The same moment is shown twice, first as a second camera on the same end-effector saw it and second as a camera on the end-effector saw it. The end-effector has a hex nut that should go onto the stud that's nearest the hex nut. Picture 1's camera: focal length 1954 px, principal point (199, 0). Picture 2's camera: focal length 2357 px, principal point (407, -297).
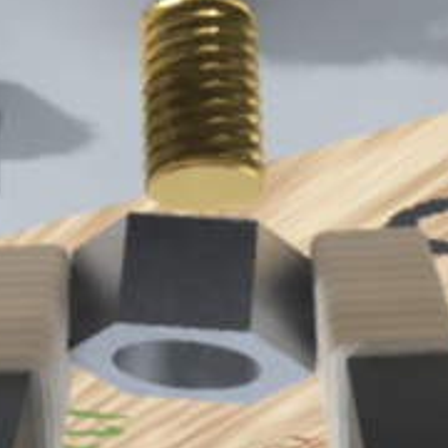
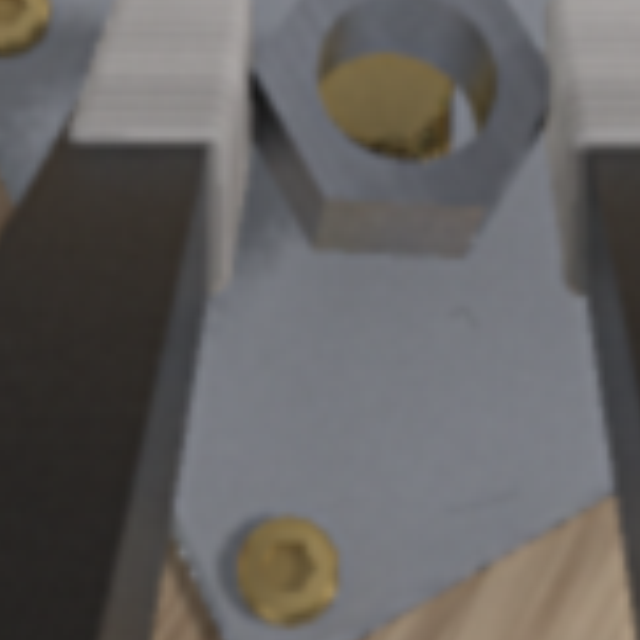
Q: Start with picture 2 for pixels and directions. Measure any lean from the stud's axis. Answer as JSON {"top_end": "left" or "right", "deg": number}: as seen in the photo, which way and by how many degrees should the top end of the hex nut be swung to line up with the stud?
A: {"top_end": "left", "deg": 7}
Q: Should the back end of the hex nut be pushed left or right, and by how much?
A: Left, 7°
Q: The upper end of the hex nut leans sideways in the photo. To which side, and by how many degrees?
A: Right, 7°
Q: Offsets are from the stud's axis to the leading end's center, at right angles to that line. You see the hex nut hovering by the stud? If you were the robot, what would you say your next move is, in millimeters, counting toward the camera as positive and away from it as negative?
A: -8.2 mm
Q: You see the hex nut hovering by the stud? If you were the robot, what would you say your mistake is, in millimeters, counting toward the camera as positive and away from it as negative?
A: +8.2 mm
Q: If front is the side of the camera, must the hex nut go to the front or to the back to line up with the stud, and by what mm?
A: To the back, 8.2 mm.
